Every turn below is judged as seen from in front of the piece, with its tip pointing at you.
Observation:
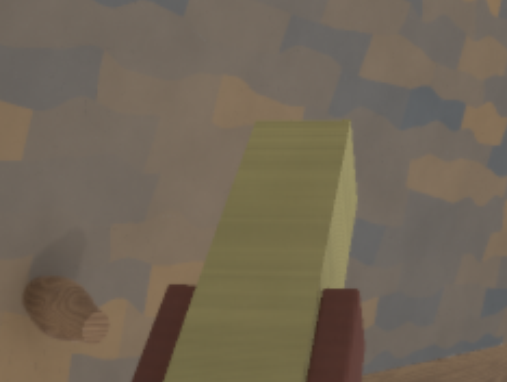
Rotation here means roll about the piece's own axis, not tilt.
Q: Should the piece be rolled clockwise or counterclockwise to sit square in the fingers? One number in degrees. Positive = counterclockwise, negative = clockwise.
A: 0
